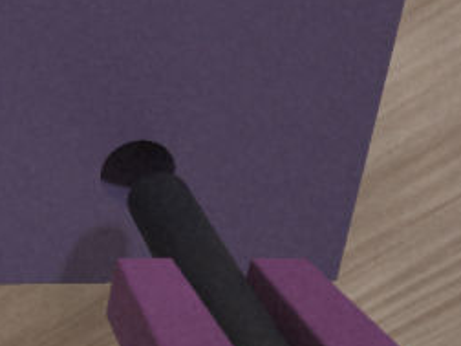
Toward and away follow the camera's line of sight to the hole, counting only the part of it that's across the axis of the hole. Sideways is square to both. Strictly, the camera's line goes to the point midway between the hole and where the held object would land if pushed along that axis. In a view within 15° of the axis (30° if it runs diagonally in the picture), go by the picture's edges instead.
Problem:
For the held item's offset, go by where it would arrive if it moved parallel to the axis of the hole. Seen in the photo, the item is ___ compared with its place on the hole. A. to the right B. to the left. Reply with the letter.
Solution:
A
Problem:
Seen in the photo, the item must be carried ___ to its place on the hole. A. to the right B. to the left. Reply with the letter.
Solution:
B
